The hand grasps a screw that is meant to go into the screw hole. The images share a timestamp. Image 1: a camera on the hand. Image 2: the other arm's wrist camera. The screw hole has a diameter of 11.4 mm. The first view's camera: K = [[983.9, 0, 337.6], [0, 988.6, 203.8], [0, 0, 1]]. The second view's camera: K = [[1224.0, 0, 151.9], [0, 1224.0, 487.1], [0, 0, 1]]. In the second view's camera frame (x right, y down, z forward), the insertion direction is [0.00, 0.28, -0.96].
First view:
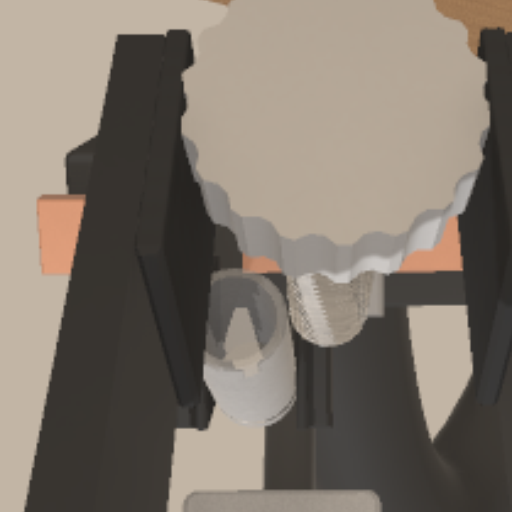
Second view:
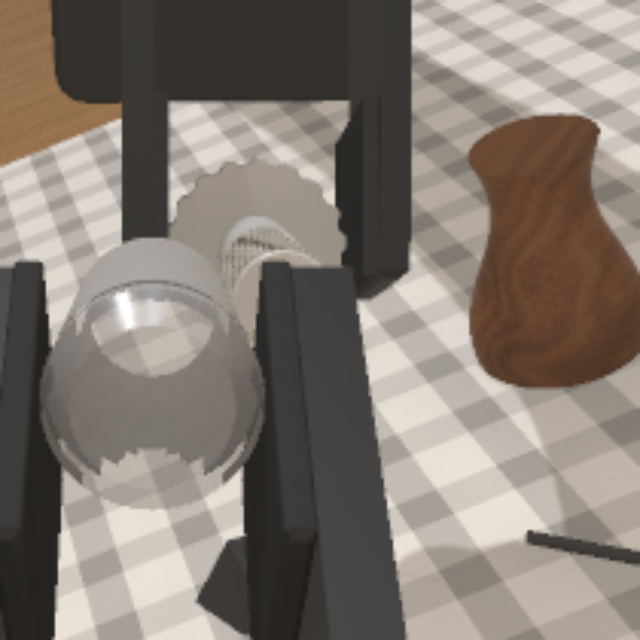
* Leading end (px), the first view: x=328, y=309
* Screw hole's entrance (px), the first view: x=233, y=318
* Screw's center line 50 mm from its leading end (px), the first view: x=335, y=120
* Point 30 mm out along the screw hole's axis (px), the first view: x=204, y=232
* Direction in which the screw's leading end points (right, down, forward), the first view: [-0.02, 0.40, 0.92]
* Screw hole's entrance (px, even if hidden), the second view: x=152, y=315
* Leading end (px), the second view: x=283, y=301
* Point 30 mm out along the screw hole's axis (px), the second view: x=152, y=277
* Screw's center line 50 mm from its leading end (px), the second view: x=253, y=250
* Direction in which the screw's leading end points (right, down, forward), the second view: [-0.02, 0.28, -0.96]
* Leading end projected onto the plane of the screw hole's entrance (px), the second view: x=288, y=308
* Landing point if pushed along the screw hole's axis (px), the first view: x=329, y=321
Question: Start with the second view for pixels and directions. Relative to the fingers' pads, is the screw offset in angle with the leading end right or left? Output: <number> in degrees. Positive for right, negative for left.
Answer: -1
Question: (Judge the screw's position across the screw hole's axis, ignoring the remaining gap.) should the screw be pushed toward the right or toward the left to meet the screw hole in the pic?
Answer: toward the left
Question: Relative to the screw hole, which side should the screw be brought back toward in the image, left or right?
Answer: Left
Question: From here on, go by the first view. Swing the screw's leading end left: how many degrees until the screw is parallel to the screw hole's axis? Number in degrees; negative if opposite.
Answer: -1
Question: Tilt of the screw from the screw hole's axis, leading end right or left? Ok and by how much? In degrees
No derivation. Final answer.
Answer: Left, 1 deg
